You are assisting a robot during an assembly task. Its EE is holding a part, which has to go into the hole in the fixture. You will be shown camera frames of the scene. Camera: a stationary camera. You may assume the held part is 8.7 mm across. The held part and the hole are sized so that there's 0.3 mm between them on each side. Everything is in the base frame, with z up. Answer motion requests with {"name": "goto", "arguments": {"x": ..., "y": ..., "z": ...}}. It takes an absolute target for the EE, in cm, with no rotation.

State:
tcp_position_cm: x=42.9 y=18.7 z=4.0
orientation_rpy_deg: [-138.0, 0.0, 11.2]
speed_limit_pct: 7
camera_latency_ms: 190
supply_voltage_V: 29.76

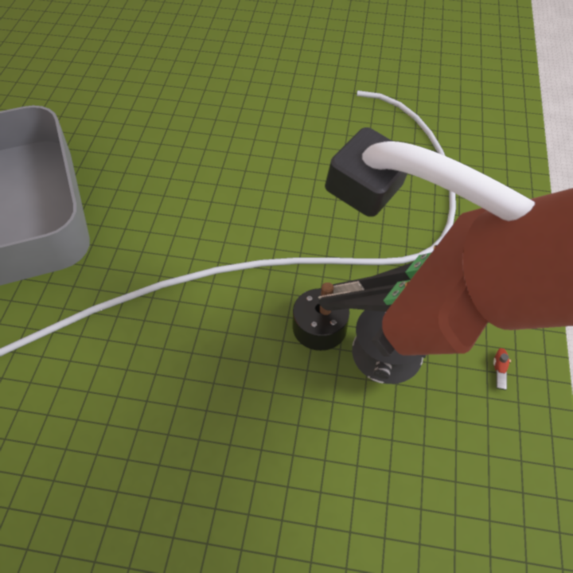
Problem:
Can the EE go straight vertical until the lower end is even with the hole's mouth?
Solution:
{"name": "goto", "arguments": {"x": 42.9, "y": 18.7, "z": 4.0}}

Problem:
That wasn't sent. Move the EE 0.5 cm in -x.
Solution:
{"name": "goto", "arguments": {"x": 42.4, "y": 18.7, "z": 4.0}}
